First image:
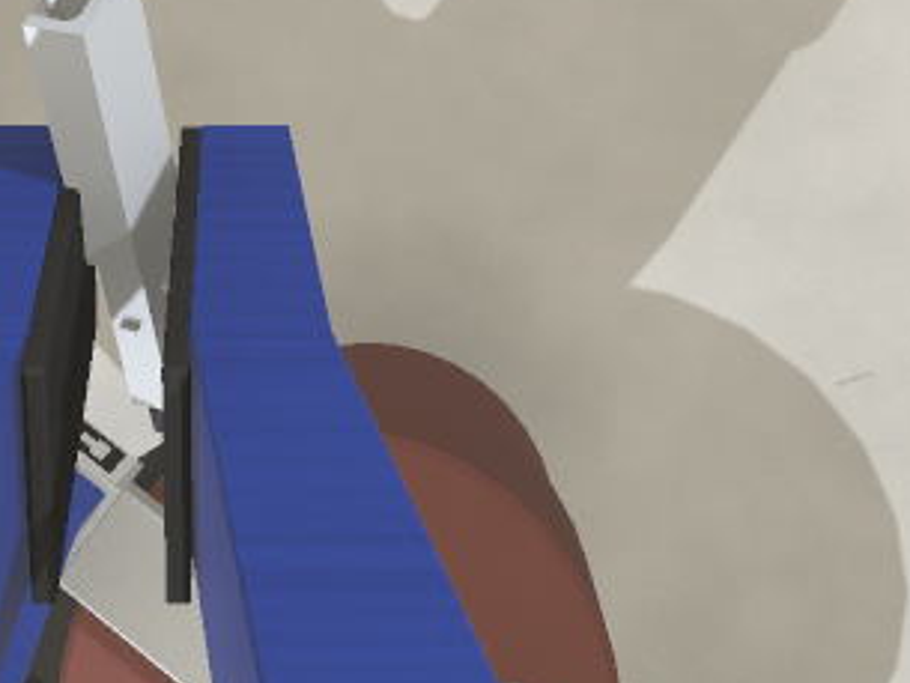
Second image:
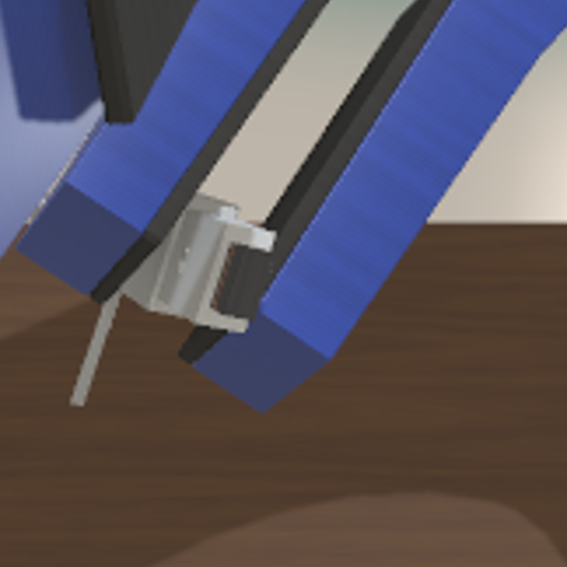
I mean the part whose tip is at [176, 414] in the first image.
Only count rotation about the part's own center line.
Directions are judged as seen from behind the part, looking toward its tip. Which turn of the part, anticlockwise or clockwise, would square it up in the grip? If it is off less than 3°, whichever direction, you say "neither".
anticlockwise
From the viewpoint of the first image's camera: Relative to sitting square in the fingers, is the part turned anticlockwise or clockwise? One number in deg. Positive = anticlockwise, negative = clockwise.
-19
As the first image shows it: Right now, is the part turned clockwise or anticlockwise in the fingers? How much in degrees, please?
clockwise, 19°
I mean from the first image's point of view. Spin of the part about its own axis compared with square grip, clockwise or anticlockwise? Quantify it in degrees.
clockwise, 19°
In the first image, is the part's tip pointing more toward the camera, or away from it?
away
